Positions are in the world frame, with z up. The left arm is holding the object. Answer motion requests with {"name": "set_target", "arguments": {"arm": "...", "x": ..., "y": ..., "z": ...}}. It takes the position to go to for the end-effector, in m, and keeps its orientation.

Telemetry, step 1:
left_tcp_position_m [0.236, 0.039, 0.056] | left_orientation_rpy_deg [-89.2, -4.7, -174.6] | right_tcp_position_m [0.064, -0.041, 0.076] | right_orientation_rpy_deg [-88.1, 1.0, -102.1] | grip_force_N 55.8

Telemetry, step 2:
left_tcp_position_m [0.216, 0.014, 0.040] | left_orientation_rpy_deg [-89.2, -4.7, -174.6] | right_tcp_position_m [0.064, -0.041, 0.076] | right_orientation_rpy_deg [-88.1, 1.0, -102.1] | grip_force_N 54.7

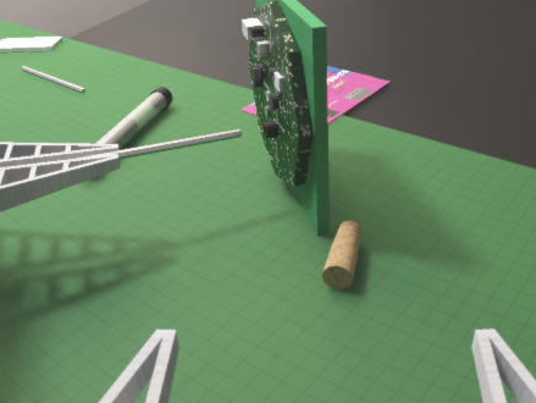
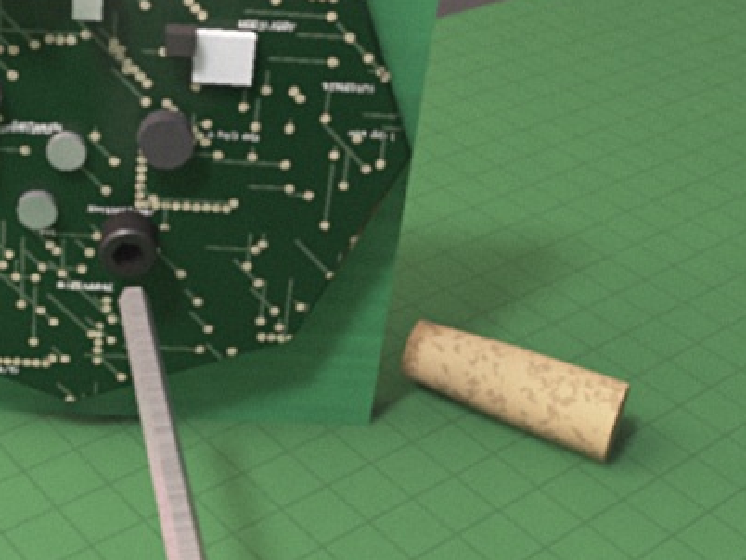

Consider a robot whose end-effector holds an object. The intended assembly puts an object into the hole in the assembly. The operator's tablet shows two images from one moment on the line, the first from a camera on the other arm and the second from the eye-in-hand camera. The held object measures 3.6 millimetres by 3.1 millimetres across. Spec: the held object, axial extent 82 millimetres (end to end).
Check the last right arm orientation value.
[-88.1, 1.0, -102.1]

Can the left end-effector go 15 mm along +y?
{"name": "set_target", "arguments": {"arm": "left", "x": 0.216, "y": 0.029, "z": 0.040}}
